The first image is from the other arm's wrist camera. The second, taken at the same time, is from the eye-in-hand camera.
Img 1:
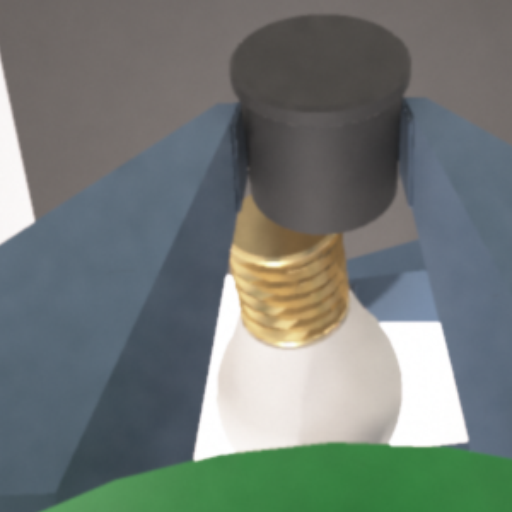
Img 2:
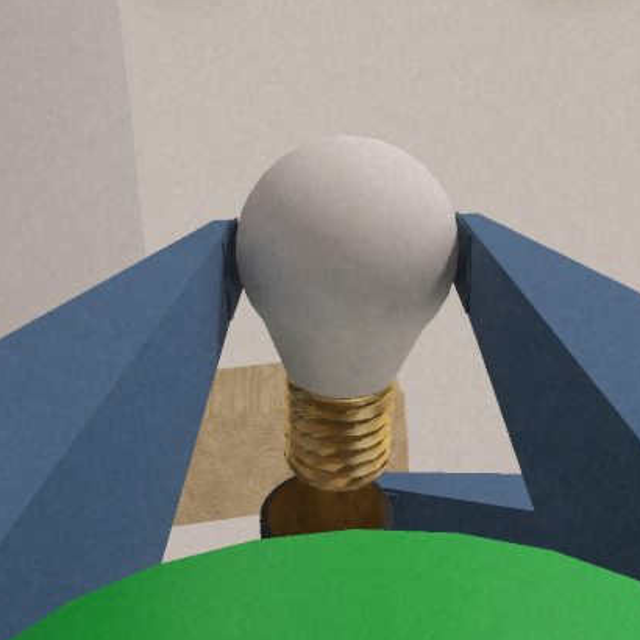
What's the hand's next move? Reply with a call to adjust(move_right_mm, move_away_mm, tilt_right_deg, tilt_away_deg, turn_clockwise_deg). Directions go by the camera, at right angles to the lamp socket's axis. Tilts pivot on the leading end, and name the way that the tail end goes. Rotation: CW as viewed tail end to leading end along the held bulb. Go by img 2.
adjust(-2.9, -9.4, -4, 4, 0)
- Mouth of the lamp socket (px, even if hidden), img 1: (323, 182)
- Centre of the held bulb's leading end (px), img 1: (280, 218)
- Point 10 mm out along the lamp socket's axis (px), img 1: (325, 217)
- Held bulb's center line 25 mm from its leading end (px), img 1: (295, 301)
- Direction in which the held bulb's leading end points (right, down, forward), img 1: [-0.10, -0.85, -0.52]
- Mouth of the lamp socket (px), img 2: (326, 509)
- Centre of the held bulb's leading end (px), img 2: (336, 456)
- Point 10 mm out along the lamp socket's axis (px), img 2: (325, 472)
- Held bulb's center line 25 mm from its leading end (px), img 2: (341, 368)
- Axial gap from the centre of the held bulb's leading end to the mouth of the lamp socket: 0.0075 m
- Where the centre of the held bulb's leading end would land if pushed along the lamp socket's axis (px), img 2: (337, 482)
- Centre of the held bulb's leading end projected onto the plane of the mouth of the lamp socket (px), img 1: (278, 192)

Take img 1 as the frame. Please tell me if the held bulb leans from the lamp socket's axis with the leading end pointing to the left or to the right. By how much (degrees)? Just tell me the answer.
Left, 4 deg

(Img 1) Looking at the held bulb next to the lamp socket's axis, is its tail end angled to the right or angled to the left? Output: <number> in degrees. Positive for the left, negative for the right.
-4
